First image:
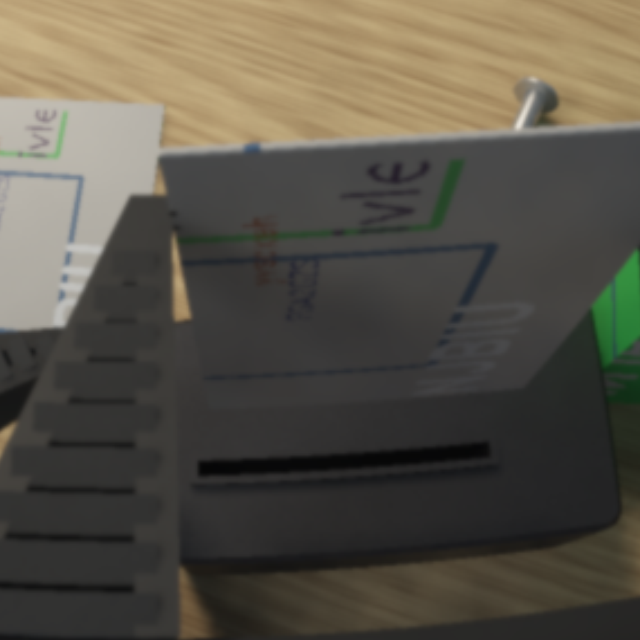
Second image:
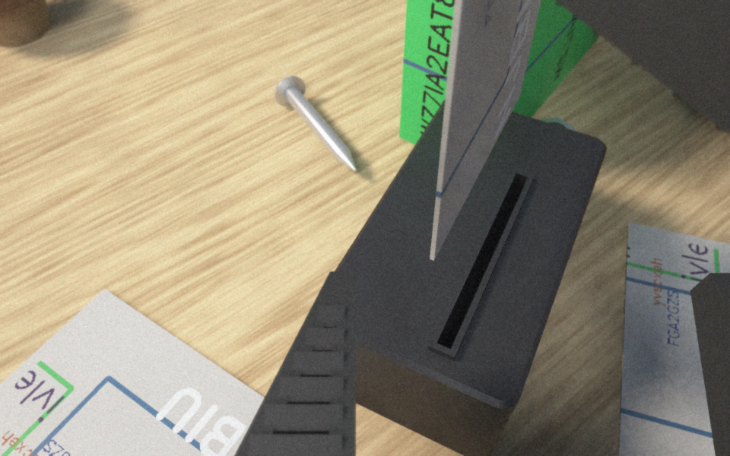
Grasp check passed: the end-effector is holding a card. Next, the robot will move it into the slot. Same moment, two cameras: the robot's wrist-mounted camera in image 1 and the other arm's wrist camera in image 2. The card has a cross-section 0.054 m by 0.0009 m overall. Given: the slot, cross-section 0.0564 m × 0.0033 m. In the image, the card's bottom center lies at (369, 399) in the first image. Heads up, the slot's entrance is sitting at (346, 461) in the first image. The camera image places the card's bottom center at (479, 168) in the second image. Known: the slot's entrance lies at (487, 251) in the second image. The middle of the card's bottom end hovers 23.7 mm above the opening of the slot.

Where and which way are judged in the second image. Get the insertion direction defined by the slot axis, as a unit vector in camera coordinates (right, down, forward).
[0.00, 0.62, 0.79]
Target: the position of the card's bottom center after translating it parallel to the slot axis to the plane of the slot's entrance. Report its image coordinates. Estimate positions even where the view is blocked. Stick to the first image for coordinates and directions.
(356, 428)
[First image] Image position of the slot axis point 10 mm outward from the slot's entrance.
(350, 451)
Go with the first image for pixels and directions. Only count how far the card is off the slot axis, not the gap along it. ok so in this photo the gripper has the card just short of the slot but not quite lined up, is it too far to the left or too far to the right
too far to the right
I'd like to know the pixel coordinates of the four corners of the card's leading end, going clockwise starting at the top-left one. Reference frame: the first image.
(217, 404), (514, 384), (515, 389), (217, 409)
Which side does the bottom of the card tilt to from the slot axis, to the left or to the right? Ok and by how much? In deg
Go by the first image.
0°
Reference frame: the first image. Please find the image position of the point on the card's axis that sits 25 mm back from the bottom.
(386, 353)
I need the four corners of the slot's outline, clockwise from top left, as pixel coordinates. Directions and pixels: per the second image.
(516, 173), (528, 177), (450, 349), (436, 342)
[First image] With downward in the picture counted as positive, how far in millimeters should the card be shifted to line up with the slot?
+6 mm
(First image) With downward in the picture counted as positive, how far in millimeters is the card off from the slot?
-6 mm
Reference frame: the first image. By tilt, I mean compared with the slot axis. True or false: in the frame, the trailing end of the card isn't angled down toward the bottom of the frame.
True
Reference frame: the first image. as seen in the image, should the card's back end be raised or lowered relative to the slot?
it should be lowered.
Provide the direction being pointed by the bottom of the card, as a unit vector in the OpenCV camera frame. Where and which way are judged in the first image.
[0.09, 0.53, 0.84]
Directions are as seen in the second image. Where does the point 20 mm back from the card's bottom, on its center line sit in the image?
(493, 94)
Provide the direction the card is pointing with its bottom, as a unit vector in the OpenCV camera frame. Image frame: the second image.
[0.03, 0.63, 0.78]
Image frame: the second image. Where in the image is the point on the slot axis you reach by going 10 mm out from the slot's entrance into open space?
(494, 225)
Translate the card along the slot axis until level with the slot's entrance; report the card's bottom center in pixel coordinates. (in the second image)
(465, 235)
